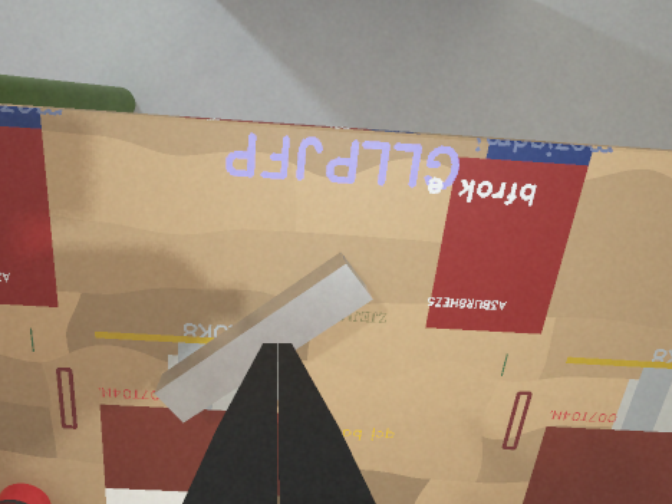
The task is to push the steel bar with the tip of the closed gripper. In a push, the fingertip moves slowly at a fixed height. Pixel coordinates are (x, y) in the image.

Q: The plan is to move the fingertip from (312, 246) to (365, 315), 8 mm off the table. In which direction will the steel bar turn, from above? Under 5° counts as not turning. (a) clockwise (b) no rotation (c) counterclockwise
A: a
